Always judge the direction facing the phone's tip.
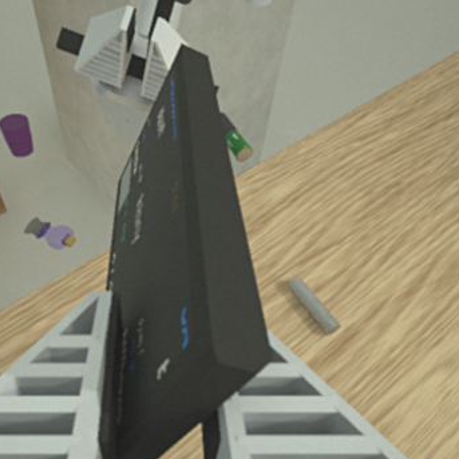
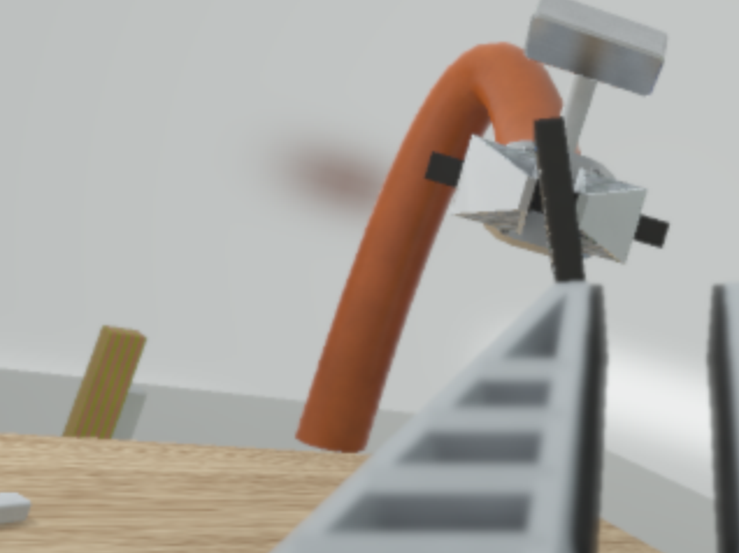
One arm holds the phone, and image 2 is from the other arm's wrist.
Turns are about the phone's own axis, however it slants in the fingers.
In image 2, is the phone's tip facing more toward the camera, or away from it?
Toward

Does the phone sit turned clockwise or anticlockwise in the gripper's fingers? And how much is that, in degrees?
Anticlockwise, 24°
